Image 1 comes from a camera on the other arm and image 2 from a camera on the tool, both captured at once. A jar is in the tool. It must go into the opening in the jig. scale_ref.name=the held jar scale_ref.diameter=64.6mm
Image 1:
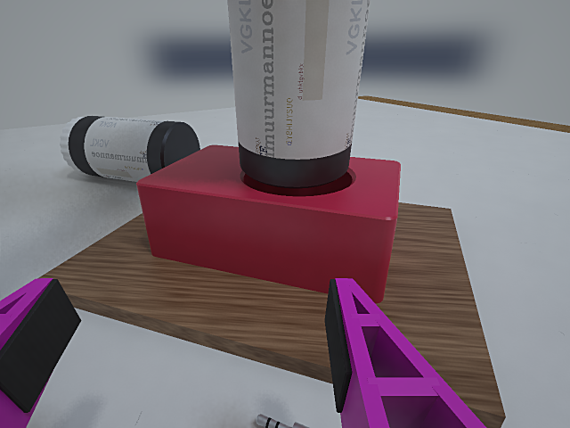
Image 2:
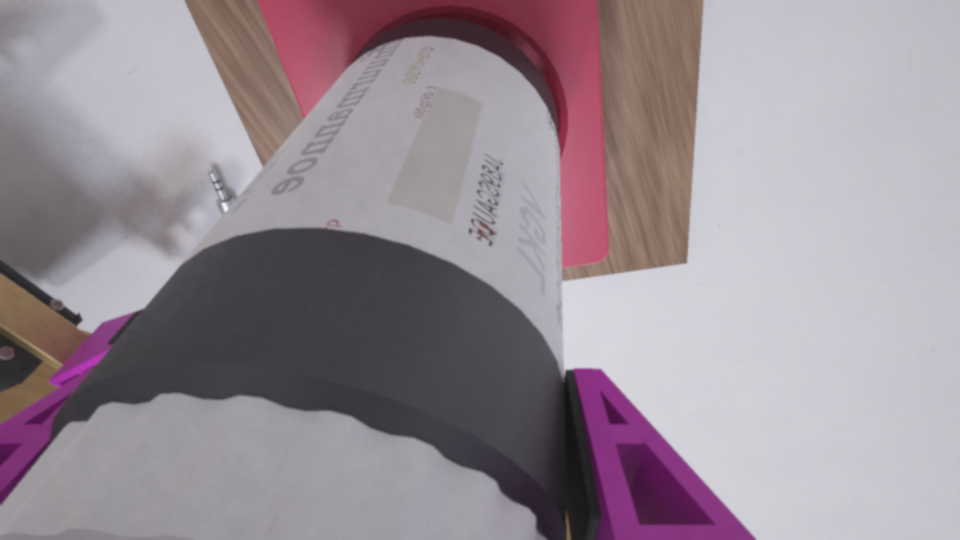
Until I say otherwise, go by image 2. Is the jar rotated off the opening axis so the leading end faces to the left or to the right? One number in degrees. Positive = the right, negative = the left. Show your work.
Leading end at [448, 133]
50 mm back along its center line: [414, 233]
If it were straight, that would be at [437, 220]
The difference has a component of 21.5 px to the left
At about 4.55 px/mm, that's 21.5 / 4.55 = 4.7 mm
Its tail end leans asin(4.7 / 50) = 5° that way, so its leading end points to the right
=> 5

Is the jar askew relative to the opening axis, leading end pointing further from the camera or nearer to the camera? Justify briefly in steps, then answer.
Leading end at [448, 133]
50 mm back along its center line: [414, 233]
If it were straight, that would be at [437, 220]
The difference has a component of 15.9 px further from the camera
At about 3.83 px/mm, that's 15.9 / 3.83 = 4.2 mm
Its tail end leans asin(4.2 / 50) = 5° that way, so its leading end points nearer to the camera
=> Nearer

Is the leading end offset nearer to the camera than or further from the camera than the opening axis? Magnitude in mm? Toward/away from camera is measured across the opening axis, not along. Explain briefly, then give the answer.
Image 2: leading end at [448, 133], opening at [454, 131]
Image 1: leading end at [294, 163], opening at [297, 173]
Let g be the gap along the axis, d the offset away from image 2's camera, and s the offset to the right in image 2
s ≈ -1.5 mm
In image 2 it looks 0.8 mm out along the axis: 0.37 g + 0.93 d + 0.01 s = 0.8
In image 1 it looks 5.8 mm out along the axis: 0.94 g - 0.19 d + 0.28 s = 5.8
Solving: g = 6.3 mm, d = -1.6 mm
=> 1.6 mm nearer
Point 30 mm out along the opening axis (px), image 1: [298, 123]
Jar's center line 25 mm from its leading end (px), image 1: [295, 122]
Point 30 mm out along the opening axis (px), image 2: [449, 174]
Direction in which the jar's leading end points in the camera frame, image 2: [0.11, -0.64, 0.76]
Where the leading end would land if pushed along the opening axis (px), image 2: [449, 125]
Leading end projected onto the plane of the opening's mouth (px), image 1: [293, 173]
